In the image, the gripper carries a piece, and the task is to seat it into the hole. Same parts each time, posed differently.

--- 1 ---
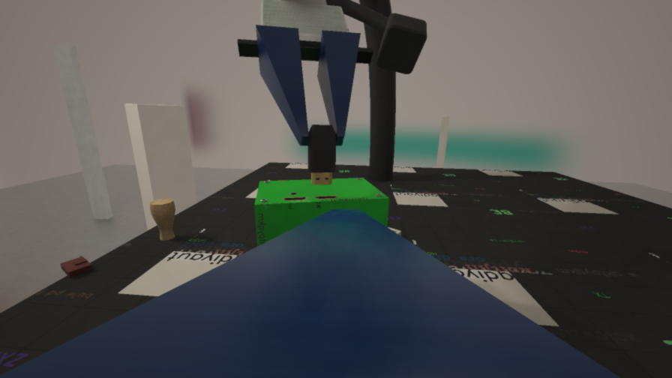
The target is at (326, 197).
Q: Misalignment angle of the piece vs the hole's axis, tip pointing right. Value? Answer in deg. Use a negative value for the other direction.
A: 0
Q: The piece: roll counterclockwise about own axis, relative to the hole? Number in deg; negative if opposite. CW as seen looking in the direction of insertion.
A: -2
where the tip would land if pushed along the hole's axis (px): (321, 197)

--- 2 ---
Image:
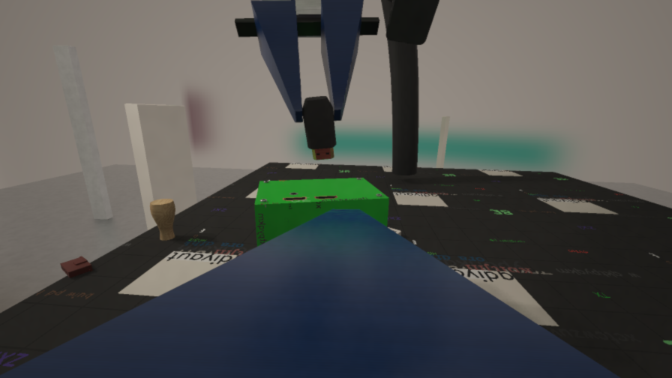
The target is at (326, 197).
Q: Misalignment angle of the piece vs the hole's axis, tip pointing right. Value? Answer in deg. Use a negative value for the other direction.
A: +7
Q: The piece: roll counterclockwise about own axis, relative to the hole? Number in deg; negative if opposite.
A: -12
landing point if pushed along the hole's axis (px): (323, 197)

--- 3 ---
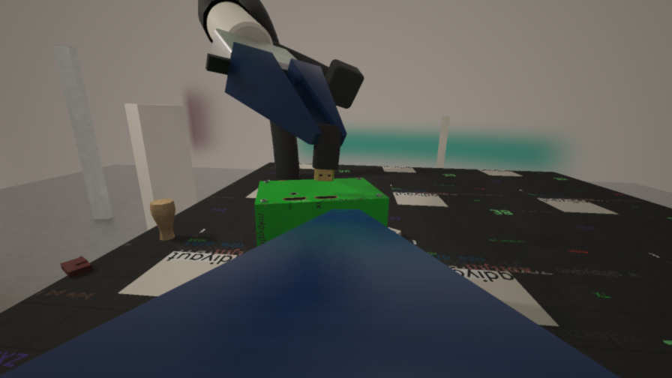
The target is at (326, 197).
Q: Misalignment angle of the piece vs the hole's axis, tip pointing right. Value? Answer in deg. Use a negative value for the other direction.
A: -4
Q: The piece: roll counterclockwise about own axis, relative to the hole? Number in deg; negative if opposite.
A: -1
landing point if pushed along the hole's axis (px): (324, 193)

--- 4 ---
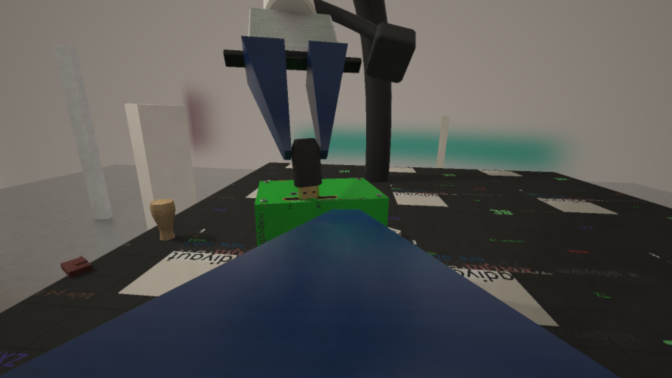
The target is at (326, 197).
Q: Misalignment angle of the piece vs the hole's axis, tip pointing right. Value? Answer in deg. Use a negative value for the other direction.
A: +4
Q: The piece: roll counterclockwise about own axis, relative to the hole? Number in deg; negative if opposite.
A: +3
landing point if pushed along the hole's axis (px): (309, 199)

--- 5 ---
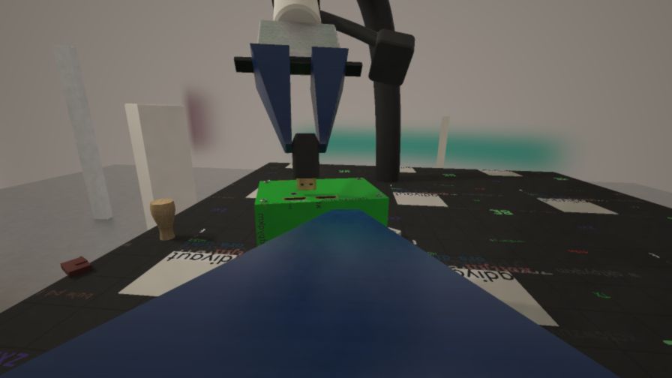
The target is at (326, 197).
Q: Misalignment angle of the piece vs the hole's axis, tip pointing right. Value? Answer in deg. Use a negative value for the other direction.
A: +1
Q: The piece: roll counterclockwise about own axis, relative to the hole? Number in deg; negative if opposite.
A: -3
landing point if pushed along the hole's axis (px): (306, 194)

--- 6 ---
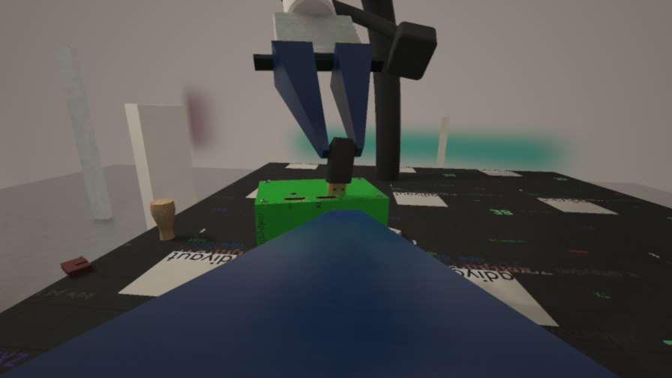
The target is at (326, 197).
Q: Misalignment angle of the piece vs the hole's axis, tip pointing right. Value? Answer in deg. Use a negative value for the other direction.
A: -5
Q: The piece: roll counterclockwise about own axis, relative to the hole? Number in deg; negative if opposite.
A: +13
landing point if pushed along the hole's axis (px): (336, 196)

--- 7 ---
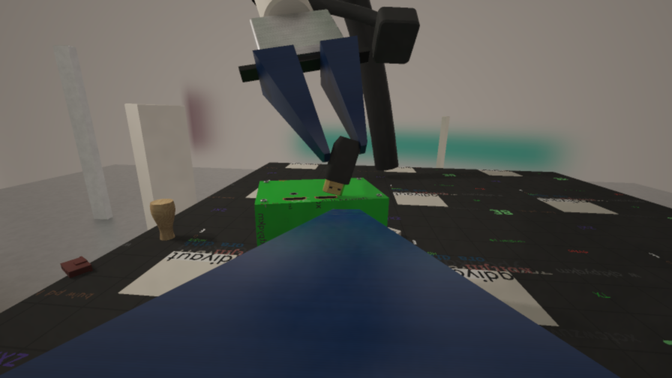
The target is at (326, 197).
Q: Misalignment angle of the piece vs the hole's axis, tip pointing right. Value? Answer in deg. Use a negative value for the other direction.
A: -16
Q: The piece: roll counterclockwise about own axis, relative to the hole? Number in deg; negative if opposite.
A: +3
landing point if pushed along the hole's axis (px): (332, 196)

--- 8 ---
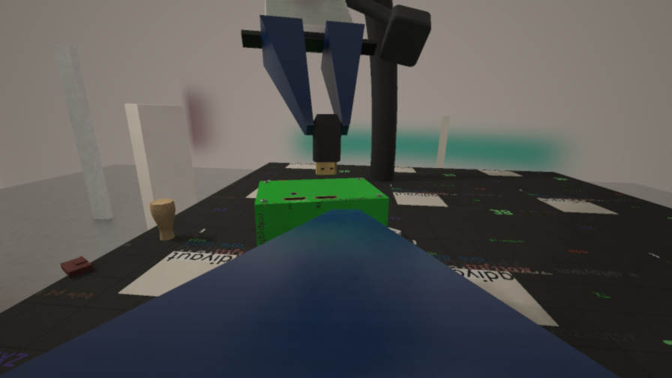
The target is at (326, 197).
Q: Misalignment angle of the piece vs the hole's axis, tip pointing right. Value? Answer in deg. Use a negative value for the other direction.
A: 0
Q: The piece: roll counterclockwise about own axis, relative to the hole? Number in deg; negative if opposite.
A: 0
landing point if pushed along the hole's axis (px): (326, 197)
